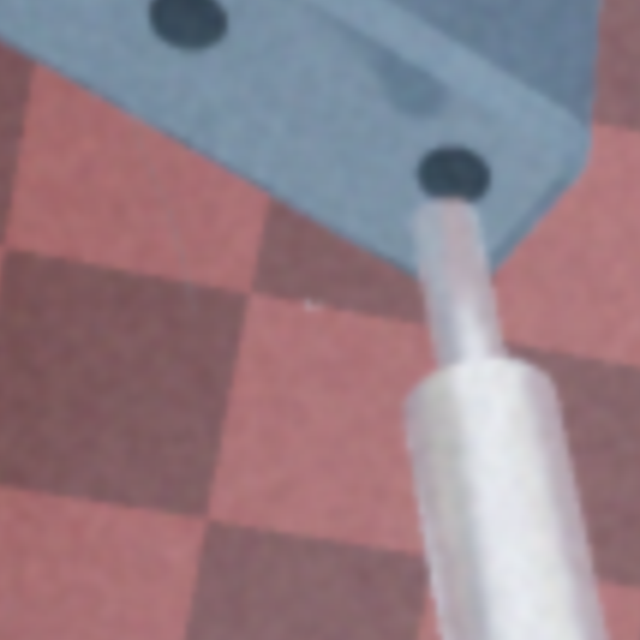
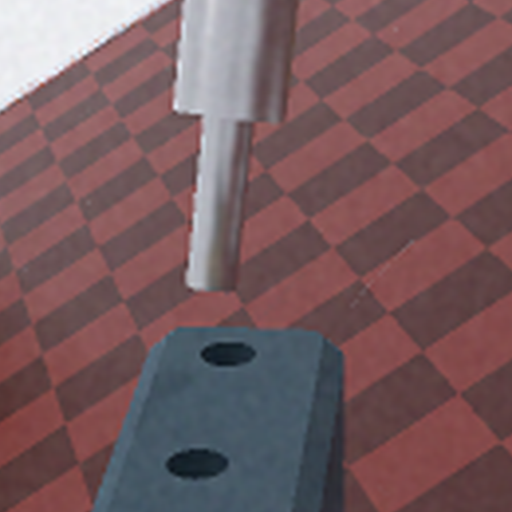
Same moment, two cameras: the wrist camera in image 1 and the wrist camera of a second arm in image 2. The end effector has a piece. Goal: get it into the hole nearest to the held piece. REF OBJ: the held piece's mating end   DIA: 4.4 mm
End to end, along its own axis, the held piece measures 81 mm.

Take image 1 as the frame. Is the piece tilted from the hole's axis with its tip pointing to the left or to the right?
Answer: Left

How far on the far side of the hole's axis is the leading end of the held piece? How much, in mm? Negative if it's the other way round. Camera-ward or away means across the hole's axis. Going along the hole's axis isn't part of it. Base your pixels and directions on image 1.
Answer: -1

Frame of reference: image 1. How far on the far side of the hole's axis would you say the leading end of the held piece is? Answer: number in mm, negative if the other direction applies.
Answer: -1

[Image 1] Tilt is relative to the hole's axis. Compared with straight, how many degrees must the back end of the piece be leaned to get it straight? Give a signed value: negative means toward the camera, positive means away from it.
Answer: -14°

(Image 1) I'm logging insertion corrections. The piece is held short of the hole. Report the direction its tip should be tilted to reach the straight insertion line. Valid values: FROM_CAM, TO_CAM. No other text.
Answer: FROM_CAM
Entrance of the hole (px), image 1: (453, 176)
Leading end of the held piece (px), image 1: (443, 219)
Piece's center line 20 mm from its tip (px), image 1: (493, 475)
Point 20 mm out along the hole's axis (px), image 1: (431, 367)
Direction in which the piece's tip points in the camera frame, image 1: [-0.23, -0.86, 0.46]
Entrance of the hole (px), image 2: (228, 353)
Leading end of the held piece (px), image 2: (211, 288)
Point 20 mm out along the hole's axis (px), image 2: (221, 139)
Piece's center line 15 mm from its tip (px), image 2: (229, 114)
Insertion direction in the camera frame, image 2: [-0.01, 0.87, 0.50]
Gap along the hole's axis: 7 mm
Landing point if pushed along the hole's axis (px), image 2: (214, 358)
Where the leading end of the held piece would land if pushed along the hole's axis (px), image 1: (451, 158)
